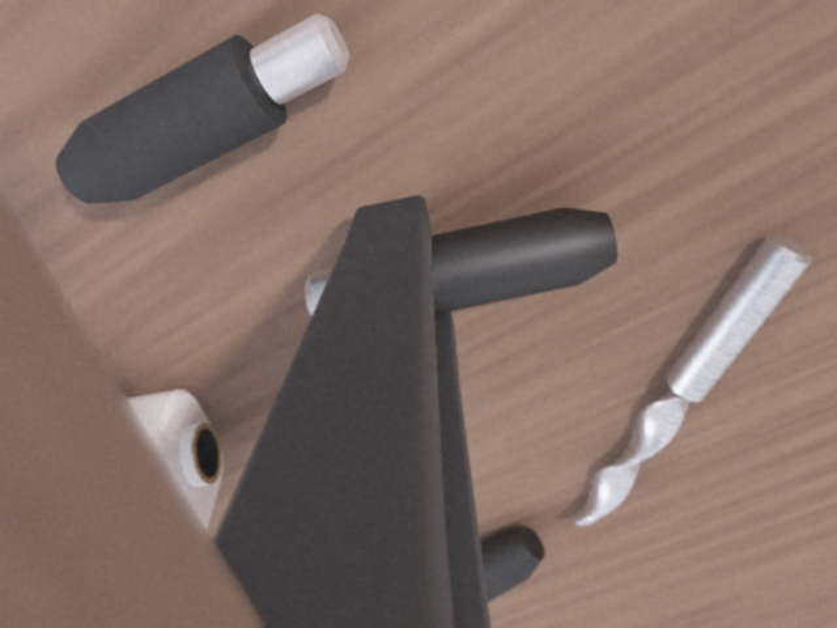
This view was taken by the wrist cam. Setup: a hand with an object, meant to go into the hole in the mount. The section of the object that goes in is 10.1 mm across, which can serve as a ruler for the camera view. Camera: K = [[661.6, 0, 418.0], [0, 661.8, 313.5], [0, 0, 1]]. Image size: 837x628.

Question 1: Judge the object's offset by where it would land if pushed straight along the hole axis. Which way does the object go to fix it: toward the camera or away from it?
Away from the camera, 20.1 mm.
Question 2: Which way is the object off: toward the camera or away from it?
Toward the camera, 20.1 mm.
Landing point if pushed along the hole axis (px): (139, 334)
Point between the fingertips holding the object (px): (407, 273)
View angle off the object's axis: 75 degrees
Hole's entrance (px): (207, 453)
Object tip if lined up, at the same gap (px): (359, 427)
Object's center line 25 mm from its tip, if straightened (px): (444, 274)
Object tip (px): (311, 300)
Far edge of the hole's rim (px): (218, 448)
